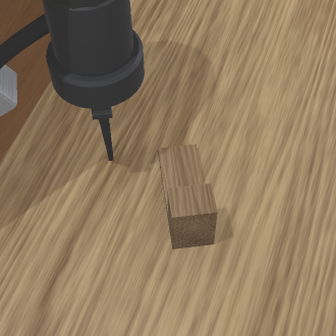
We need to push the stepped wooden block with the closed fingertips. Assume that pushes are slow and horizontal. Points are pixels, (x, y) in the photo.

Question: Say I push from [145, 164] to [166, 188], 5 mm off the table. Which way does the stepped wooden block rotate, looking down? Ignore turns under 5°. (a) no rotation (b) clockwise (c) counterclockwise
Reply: b
